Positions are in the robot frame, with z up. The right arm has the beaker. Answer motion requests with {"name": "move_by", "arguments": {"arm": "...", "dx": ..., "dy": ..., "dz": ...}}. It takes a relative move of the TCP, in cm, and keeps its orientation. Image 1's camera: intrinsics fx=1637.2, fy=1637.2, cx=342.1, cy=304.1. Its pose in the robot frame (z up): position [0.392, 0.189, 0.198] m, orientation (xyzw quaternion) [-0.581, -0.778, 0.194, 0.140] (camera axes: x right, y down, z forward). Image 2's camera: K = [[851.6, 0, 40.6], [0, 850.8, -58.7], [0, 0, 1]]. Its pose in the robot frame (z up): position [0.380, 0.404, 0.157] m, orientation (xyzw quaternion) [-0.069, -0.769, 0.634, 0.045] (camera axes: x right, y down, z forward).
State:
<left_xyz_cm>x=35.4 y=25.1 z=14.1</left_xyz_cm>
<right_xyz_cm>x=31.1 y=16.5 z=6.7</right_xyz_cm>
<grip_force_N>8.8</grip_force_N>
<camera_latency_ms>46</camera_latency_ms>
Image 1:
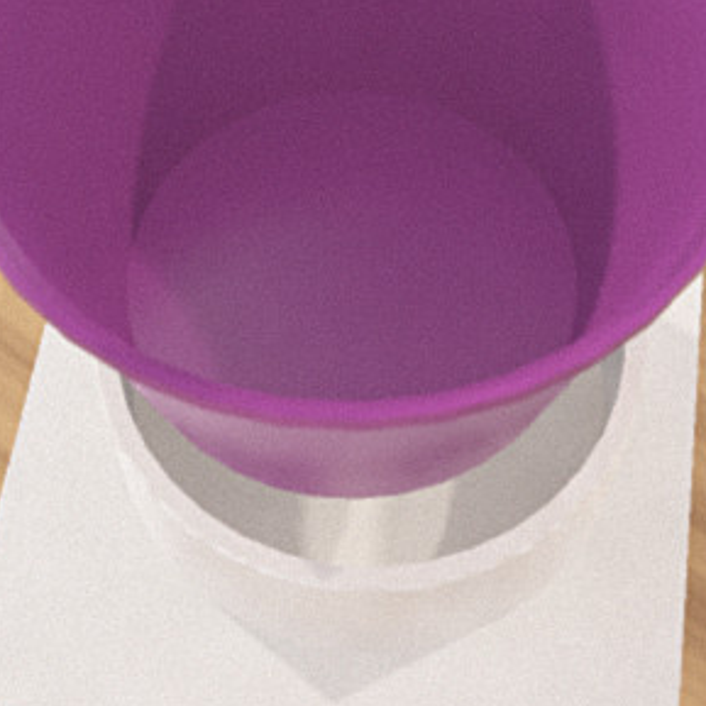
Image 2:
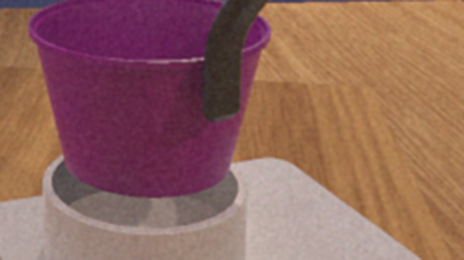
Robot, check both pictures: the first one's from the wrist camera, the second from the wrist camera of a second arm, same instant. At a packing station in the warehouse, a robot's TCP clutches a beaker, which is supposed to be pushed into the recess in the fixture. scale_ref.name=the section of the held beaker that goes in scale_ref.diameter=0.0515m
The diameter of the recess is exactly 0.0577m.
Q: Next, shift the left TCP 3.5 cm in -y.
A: {"name": "move_by", "arguments": {"arm": "left", "dx": 0.0, "dy": -3.5, "dz": 0.0}}
